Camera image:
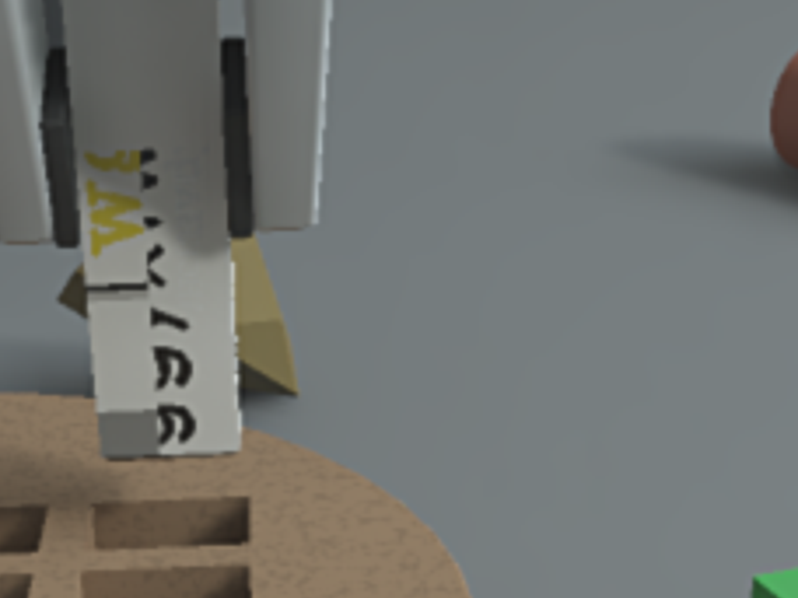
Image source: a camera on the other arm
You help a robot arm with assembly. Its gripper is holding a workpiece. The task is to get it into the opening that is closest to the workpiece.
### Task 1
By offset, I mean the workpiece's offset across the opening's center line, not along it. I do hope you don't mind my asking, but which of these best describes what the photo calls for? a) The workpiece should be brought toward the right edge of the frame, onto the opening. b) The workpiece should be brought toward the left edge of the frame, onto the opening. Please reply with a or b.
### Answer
b
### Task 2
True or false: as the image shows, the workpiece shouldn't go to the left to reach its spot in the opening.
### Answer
False
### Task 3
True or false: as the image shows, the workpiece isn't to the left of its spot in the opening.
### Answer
True
